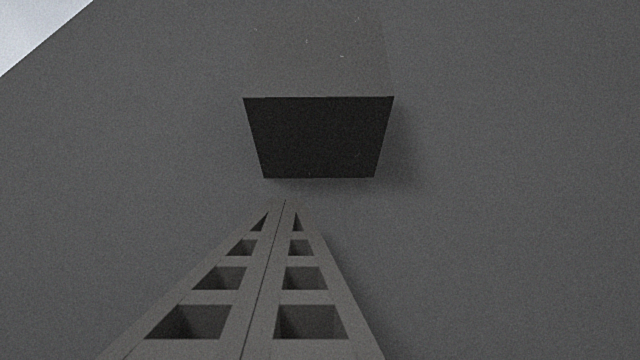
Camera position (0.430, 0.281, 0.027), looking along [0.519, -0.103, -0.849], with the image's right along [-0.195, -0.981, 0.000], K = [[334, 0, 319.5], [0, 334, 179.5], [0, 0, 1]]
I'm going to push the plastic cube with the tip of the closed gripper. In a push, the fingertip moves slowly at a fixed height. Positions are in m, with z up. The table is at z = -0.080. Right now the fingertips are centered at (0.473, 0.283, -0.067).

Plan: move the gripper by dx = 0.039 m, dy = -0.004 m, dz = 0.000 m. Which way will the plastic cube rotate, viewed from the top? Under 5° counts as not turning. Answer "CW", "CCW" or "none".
CW

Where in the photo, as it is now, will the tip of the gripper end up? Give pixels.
(282, 127)

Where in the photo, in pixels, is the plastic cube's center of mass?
(318, 98)

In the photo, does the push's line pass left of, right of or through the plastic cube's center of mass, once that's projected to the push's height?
Left of it
